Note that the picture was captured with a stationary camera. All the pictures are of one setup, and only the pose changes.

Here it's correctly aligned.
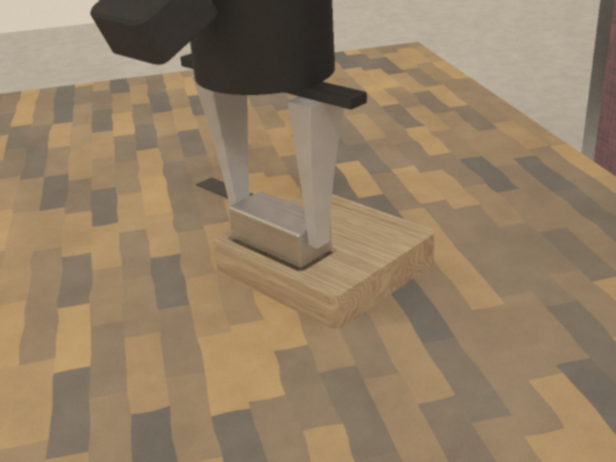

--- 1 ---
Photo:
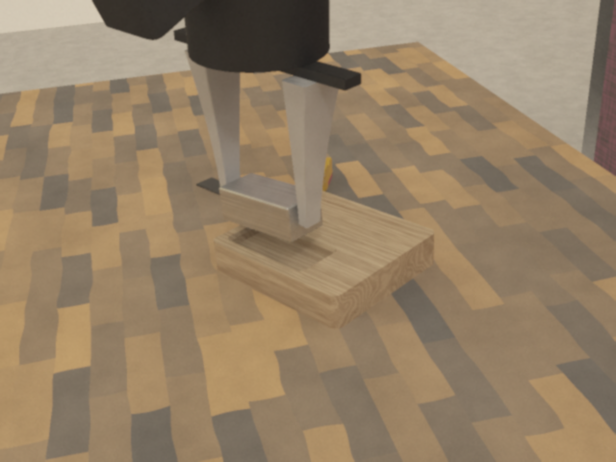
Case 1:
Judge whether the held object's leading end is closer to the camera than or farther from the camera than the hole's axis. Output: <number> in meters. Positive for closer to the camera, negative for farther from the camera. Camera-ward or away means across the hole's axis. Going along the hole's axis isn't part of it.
-0.0056
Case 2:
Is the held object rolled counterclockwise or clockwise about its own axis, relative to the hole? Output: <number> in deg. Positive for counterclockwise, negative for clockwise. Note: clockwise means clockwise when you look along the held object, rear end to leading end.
0
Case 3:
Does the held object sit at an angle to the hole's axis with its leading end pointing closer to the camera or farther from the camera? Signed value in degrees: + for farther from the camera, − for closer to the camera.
-3
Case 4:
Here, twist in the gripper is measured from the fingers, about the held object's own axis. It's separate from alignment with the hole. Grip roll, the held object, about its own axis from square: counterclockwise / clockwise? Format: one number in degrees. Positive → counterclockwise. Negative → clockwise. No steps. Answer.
0
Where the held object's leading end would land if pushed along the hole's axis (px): (273, 239)

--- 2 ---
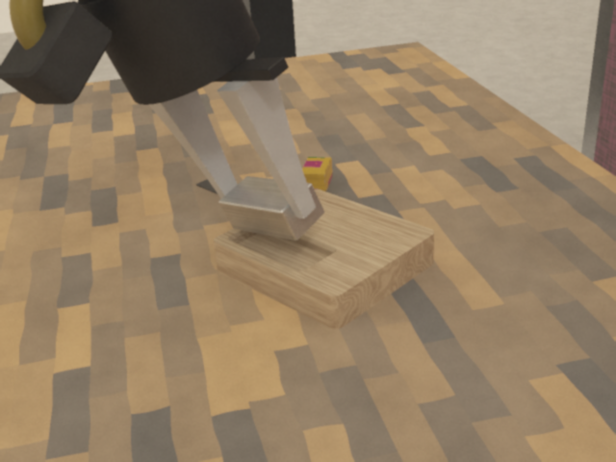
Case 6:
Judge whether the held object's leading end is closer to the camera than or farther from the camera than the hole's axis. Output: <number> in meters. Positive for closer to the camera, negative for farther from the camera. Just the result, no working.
-0.0070
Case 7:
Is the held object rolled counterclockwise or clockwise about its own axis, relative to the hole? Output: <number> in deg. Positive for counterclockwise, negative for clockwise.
0
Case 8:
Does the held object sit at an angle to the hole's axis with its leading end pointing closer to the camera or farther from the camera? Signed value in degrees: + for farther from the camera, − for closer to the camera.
2
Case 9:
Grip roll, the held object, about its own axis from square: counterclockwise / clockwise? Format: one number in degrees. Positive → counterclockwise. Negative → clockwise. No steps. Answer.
0
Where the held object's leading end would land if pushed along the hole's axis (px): (279, 238)

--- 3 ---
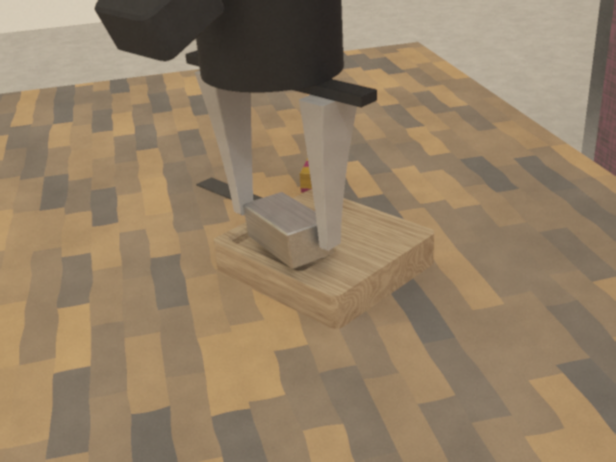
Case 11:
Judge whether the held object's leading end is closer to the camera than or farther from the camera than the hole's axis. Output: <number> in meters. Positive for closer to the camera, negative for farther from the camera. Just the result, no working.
0.0086
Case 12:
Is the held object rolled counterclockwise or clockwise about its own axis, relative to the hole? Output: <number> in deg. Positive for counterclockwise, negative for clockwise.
-18
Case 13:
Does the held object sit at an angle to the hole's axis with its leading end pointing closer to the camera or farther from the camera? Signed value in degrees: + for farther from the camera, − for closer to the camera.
-4
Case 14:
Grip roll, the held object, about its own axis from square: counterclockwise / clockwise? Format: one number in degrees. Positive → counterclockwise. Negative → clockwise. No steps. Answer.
-18
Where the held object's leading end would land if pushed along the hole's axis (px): (289, 250)

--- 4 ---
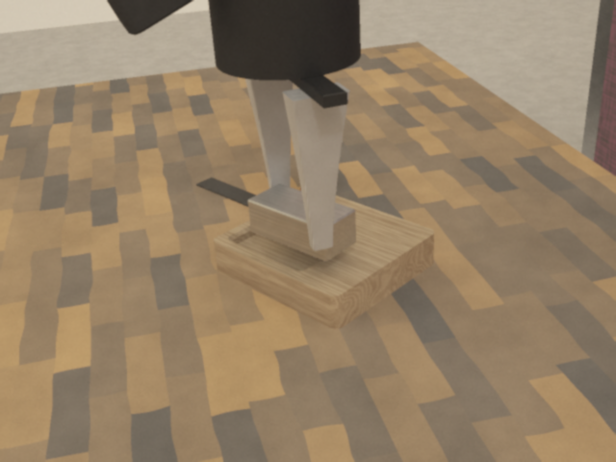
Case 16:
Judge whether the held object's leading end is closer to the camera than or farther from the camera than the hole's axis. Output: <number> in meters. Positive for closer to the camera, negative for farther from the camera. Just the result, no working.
0.0115
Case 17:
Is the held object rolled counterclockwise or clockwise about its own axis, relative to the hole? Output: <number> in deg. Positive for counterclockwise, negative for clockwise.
2
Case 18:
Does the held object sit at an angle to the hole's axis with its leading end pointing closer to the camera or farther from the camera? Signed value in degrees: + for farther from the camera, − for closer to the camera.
0
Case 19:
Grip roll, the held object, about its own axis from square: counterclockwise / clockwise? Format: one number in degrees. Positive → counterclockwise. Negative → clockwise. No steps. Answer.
29
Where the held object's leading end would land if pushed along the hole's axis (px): (303, 252)

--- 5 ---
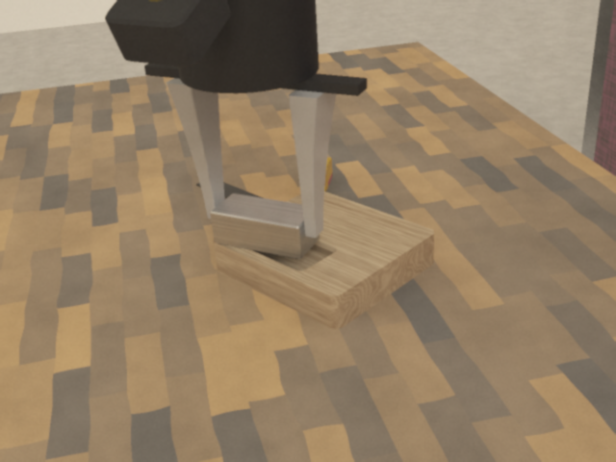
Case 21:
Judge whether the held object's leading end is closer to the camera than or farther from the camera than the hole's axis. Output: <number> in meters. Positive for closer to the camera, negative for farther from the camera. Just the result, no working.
-0.0047
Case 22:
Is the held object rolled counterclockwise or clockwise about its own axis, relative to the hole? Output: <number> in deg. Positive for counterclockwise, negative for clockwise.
18
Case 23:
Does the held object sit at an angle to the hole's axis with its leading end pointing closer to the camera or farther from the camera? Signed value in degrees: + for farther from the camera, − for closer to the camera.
0
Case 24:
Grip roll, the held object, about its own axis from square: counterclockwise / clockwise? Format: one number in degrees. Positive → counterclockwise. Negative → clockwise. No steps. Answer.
0
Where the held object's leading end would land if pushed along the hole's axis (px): (266, 241)
